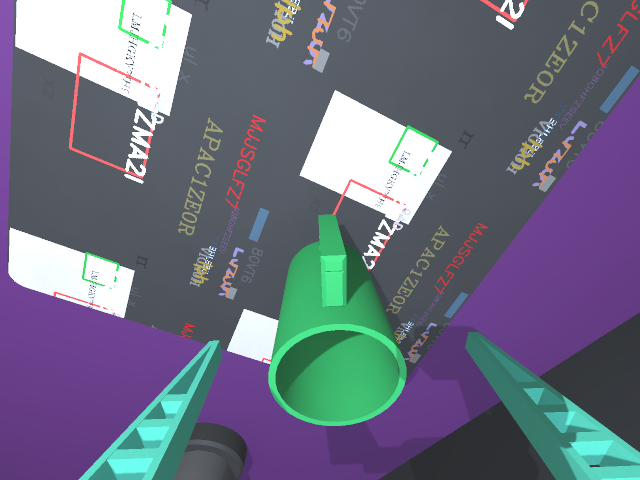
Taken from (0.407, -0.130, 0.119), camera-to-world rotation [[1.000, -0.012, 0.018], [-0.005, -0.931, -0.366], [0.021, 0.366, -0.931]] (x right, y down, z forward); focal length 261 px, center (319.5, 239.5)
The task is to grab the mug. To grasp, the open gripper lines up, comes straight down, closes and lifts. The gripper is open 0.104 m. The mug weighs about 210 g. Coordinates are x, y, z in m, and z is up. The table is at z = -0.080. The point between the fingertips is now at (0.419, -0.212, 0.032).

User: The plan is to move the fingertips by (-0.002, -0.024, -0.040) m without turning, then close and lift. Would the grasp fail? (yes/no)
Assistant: no
